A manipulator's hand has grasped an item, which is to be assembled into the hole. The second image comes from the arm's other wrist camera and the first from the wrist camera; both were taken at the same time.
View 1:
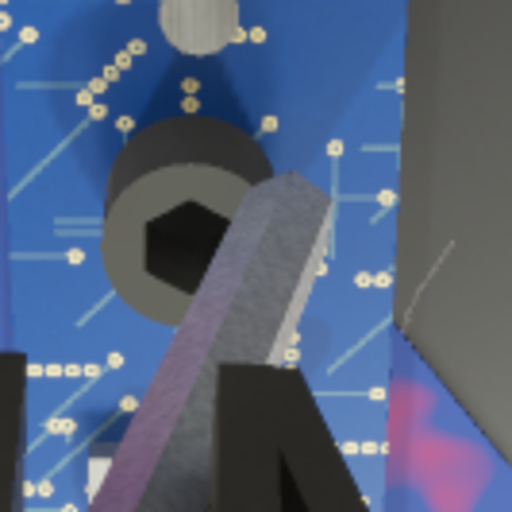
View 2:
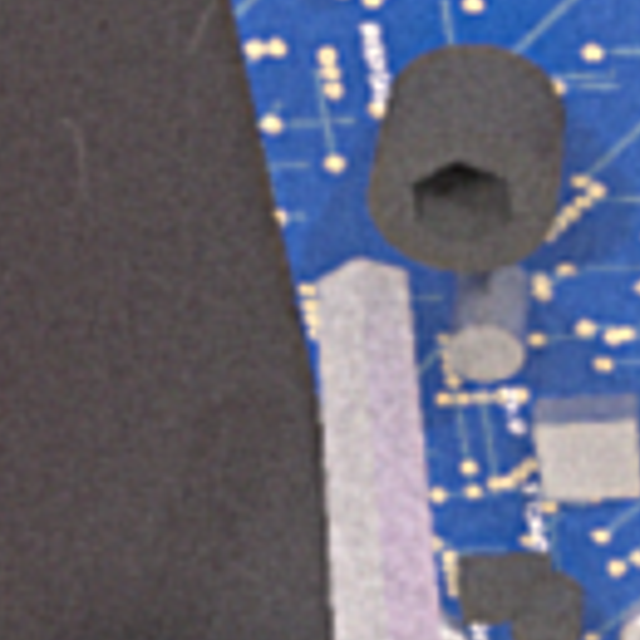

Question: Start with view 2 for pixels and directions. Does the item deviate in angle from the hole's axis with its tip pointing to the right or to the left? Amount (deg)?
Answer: 11° left
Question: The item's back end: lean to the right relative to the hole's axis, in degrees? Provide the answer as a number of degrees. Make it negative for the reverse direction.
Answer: +11
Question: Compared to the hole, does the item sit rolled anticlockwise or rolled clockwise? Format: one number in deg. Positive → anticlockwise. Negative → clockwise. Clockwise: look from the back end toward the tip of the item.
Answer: -3
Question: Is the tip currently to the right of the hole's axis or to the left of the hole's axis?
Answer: Left
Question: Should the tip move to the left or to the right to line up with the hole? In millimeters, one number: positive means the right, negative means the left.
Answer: +6
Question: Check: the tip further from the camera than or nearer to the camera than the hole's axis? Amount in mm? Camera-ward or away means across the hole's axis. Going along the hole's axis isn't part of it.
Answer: 6 mm further
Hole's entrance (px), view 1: (190, 247)
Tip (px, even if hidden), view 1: (289, 214)
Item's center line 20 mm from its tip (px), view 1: (242, 319)
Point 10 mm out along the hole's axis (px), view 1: (189, 306)
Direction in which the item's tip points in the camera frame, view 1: [0.20, -0.44, 0.88]
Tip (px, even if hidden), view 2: (362, 289)
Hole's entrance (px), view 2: (462, 202)
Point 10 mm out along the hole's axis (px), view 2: (448, 303)
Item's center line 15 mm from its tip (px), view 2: (375, 458)
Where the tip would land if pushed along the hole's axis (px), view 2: (369, 253)
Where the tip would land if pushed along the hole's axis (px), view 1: (288, 194)
